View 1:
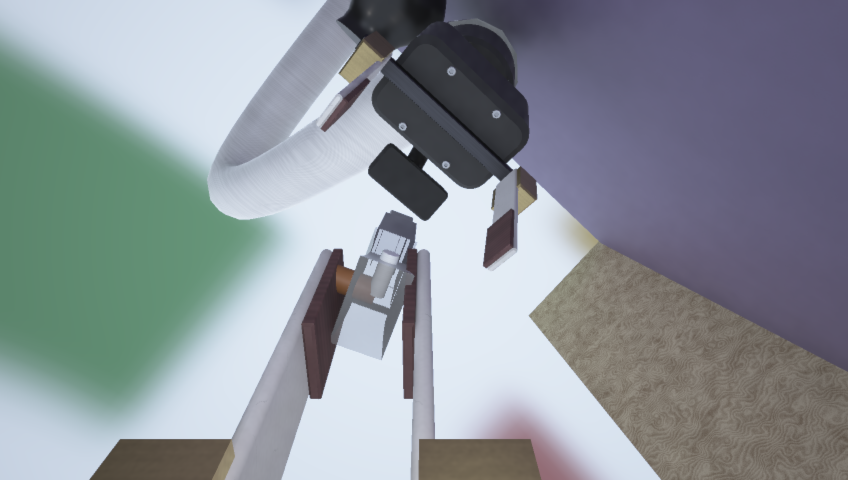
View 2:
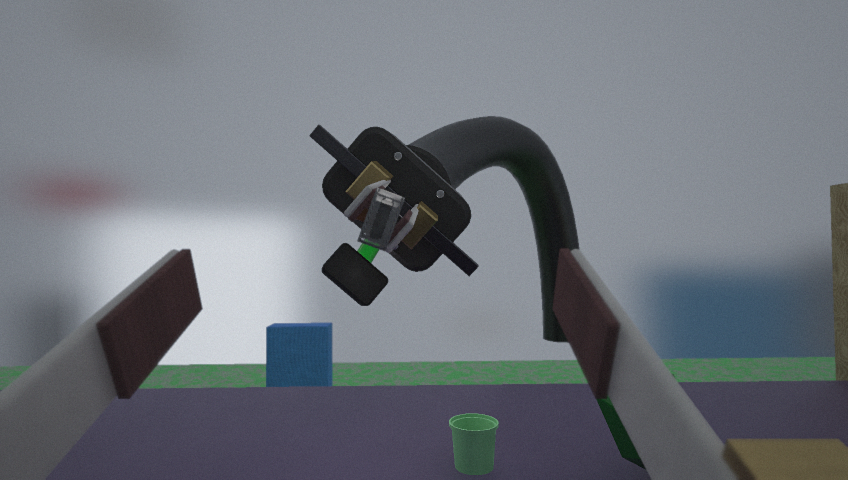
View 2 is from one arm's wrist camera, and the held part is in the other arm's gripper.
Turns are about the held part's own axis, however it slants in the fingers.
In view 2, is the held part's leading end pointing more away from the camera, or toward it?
toward
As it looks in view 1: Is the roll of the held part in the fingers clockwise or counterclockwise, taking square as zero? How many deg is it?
clockwise, 20.8°
